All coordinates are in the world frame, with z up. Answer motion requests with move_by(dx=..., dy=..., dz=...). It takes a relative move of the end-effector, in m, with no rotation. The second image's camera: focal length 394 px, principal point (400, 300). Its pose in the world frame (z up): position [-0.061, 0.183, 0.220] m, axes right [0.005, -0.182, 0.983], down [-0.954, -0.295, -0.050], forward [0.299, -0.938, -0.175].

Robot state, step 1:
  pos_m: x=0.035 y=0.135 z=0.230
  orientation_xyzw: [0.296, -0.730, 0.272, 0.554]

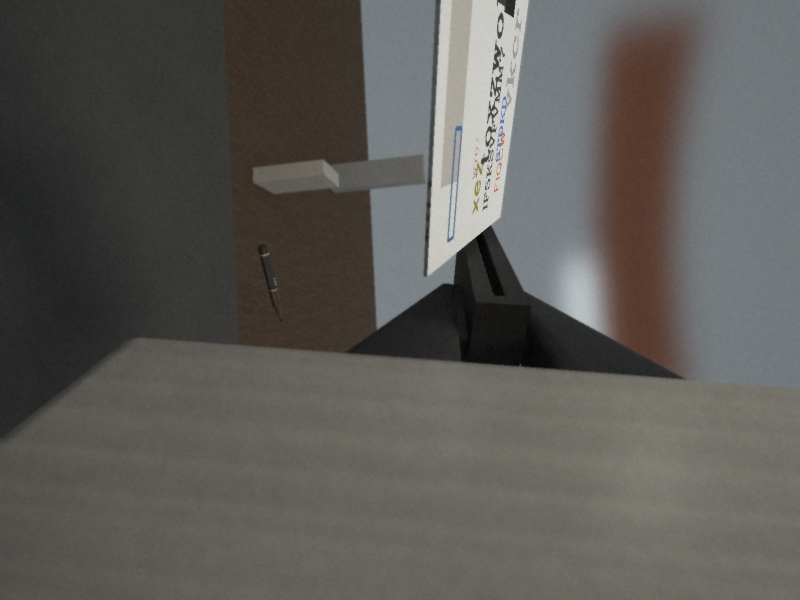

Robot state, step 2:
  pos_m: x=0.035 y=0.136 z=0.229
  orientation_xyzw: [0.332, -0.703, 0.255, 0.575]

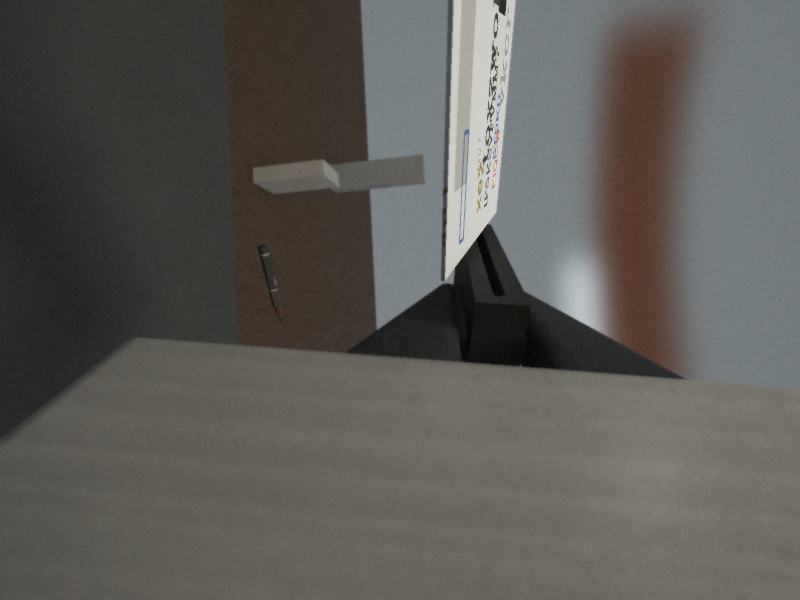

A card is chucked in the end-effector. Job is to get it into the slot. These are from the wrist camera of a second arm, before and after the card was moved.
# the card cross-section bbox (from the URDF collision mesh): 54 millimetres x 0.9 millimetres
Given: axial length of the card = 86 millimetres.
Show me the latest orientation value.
[0.332, -0.703, 0.255, 0.575]
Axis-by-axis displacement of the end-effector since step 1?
x=0.000 y=0.001 z=-0.001
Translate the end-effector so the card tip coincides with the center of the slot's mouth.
move_by(dx=-0.004, dy=0.000, dz=0.003)
